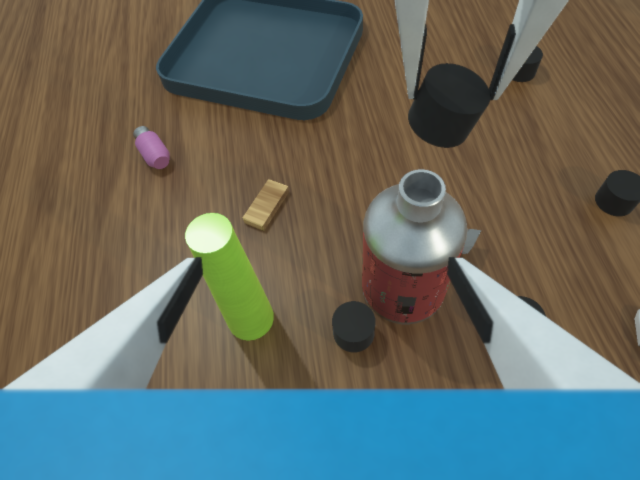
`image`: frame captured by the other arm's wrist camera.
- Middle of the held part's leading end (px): (438, 123)
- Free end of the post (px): (422, 187)
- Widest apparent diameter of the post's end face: 45 px
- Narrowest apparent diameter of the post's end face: 35 px
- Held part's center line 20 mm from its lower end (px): (456, 90)
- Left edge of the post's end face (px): (400, 183)
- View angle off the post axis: 38 deg
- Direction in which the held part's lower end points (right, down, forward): [-0.18, 0.48, 0.86]
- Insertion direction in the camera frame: [0.05, 0.51, 0.86]
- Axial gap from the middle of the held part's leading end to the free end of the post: 41.9 mm
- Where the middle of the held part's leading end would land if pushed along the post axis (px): (426, 180)

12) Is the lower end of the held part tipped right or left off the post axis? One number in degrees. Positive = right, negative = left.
-14

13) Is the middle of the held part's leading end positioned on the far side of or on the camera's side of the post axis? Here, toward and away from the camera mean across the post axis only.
Far side

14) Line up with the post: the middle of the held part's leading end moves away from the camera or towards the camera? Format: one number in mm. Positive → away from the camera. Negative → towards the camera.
-4.6
